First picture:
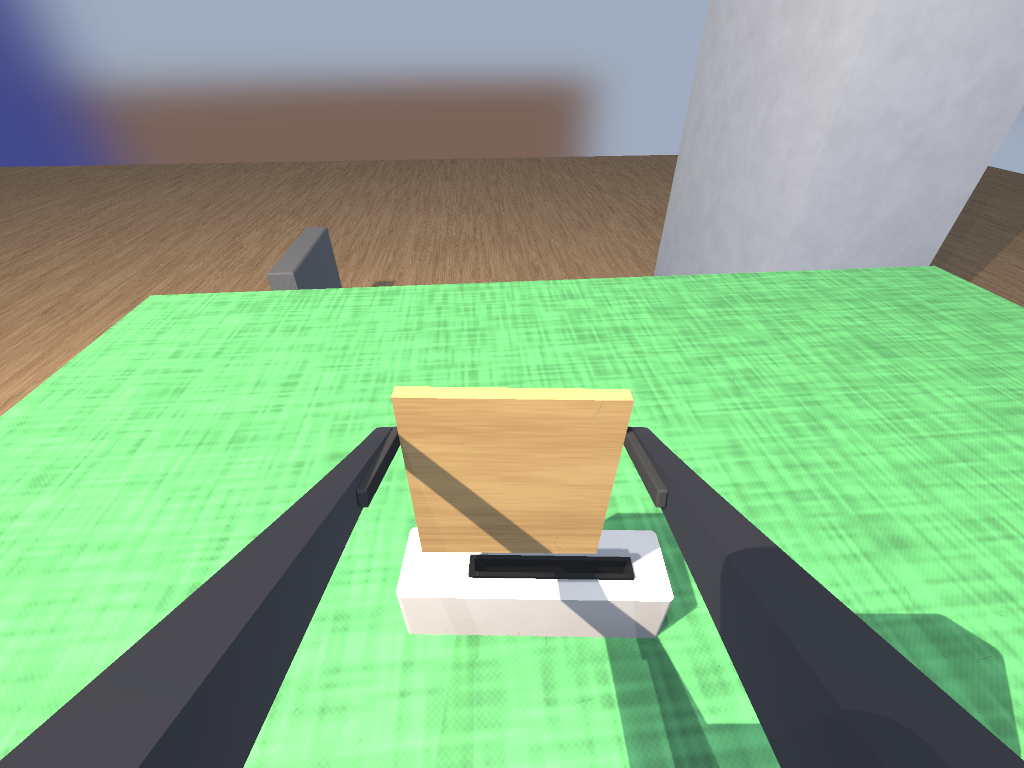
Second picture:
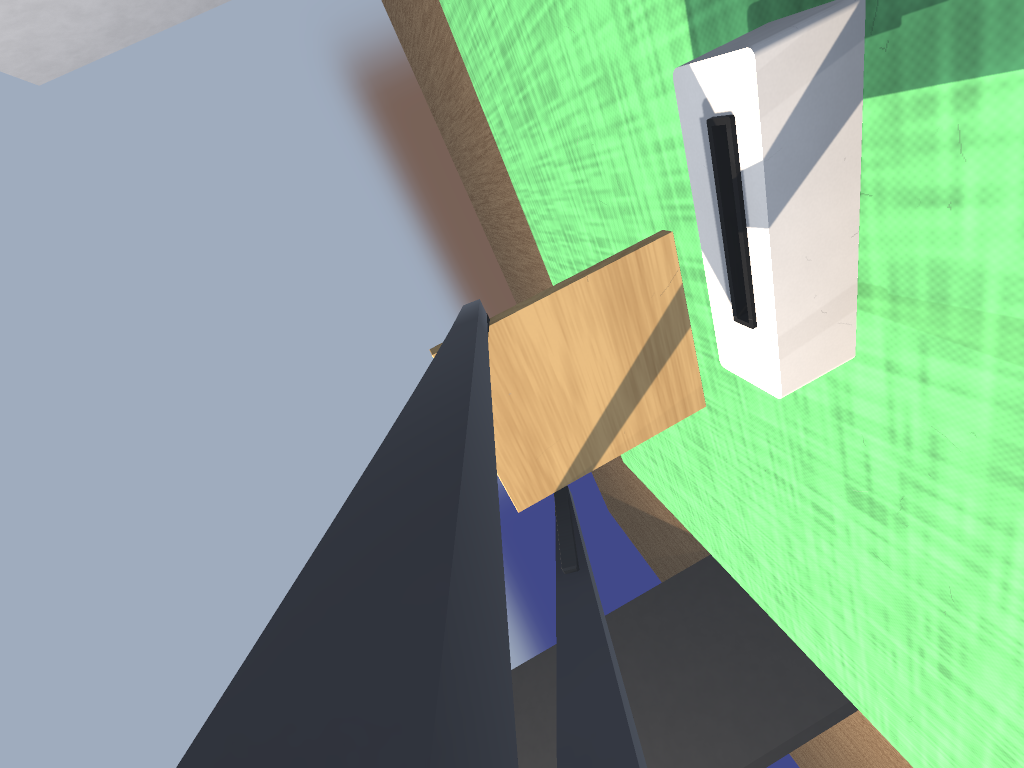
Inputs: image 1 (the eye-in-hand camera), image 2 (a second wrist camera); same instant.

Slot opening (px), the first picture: (550, 566)
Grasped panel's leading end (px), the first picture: (509, 547)
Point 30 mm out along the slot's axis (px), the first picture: (554, 522)
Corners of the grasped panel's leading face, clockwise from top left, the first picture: (424, 540), (594, 542), (596, 554), (422, 552)
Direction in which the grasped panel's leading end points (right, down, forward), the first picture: [-0.02, 0.78, 0.63]
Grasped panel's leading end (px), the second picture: (687, 326)
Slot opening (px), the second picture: (732, 234)
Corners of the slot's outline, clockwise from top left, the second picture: (711, 125), (725, 124), (749, 323), (737, 318)
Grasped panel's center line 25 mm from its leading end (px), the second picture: (619, 363)
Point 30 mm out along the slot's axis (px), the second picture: (650, 277)
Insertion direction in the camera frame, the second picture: [0.88, -0.47, 0.07]
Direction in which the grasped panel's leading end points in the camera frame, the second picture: [0.88, -0.47, 0.10]
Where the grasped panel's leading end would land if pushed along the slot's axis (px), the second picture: (757, 288)
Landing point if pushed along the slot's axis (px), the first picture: (509, 585)

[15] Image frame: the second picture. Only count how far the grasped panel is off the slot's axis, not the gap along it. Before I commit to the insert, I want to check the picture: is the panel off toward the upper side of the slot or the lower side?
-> It's off toward the lower side in the picture.

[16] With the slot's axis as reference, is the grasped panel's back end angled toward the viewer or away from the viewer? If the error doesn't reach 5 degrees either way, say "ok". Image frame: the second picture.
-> ok

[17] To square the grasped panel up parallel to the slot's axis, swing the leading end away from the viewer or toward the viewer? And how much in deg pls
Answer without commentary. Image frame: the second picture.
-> 2 degrees toward

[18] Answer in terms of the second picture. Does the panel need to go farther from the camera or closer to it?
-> Closer to the camera, by 1.6 mm.

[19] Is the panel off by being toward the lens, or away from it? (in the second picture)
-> Away from the lens, 1.6 mm.
